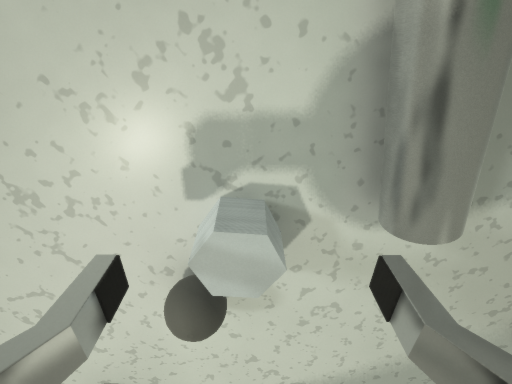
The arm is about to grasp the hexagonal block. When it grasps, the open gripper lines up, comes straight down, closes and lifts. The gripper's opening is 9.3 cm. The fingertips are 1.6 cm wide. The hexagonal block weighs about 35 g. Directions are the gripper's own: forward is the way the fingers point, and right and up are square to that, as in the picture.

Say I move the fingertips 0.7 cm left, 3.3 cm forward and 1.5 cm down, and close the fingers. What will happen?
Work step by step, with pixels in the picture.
Open fingertips: [146, 243] and [327, 244]
Their height above the table: 1.2 cm
Way in: clear.
The fingers overlap it by 1.7 cm from their tips.
Width at the pads: 4.4 cm
Once gripped, the pads press on it head-on.
Weight: about 35 g
Center of mass: [239, 246], 0.1 cm horizontally from the middle of where it's gripped
The pads can hold that.
Answer: It's held firmly, and lifts cleanly.
